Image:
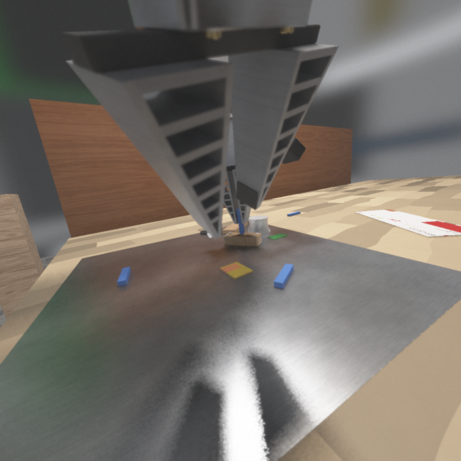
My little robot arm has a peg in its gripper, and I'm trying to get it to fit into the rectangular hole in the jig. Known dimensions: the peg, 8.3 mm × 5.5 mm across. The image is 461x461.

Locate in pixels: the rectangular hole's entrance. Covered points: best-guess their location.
[239, 234]
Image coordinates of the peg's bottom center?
[242, 233]
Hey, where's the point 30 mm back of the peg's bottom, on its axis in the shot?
[239, 215]
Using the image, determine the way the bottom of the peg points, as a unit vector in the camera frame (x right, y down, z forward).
[0.14, 0.94, 0.31]
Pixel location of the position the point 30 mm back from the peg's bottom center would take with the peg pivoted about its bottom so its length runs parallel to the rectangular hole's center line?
[240, 214]
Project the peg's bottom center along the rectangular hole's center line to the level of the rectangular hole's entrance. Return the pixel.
[242, 234]
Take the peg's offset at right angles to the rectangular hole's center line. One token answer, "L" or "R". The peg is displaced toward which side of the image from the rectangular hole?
R
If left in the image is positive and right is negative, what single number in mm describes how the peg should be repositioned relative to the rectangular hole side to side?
+5.4 mm
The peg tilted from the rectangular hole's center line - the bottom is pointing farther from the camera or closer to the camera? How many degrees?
Hard to tell from this view: somewhere between 17° closer and 18° farther. I'd look again from closer, or from another side.
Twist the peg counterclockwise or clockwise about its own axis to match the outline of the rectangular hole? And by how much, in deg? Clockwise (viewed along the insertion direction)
Hard to tell from this view: somewhere between 73° clockwise and 15° counterclockwise. I'd look again from closer, or from another side.
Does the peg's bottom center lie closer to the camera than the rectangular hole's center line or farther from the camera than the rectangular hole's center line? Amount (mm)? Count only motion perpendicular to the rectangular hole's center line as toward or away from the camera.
Hard to tell from this view: somewhere between 20.0 mm closer and 5.0 mm farther. I'd look again from closer, or from another side.
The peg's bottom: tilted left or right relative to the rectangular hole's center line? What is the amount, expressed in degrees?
Right, 2°
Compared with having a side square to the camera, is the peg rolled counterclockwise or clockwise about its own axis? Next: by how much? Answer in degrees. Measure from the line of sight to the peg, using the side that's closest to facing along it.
Unclear from this view: somewhere between 44° clockwise and 45° counterclockwise. I'd look again from closer, or from another side.
